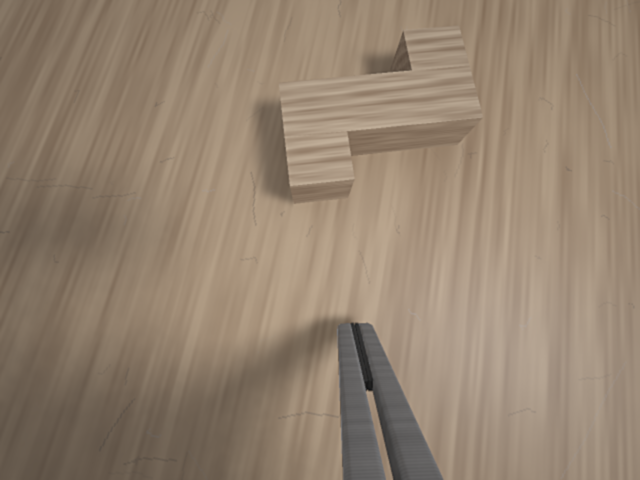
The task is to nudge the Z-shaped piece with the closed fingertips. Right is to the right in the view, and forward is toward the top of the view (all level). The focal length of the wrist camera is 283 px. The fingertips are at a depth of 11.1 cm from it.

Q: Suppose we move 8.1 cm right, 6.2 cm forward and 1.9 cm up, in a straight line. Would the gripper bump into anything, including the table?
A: No

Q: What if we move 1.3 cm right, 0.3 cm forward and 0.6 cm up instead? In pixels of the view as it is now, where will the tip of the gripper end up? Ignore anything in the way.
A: [390, 321]

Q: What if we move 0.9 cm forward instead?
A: [353, 303]

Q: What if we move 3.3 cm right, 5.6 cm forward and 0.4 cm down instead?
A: [423, 195]
